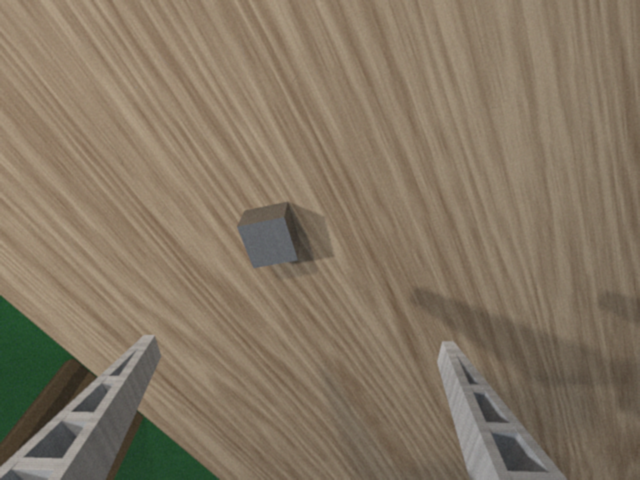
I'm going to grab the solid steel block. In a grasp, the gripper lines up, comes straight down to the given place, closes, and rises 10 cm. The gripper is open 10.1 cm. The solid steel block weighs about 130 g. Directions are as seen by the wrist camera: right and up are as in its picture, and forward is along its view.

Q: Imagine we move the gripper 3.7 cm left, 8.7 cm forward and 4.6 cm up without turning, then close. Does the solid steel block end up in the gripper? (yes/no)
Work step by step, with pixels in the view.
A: Open fingertips: (161, 227) and (328, 229)
Their height above the table: 0.9 cm
Way in: clear.
The fingers overlap it by 1.2 cm from their tips.
Width at the pads: 2.9 cm
Once gripped, the pads press on it about 5° from head-on.
Weight: about 130 g
Center of mass: (270, 234), 0.4 cm horizontally from the middle of where it's gripped
The pads can hold that.
Answer: yes

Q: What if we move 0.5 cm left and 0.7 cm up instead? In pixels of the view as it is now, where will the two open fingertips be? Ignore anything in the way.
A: (144, 326) and (425, 332)
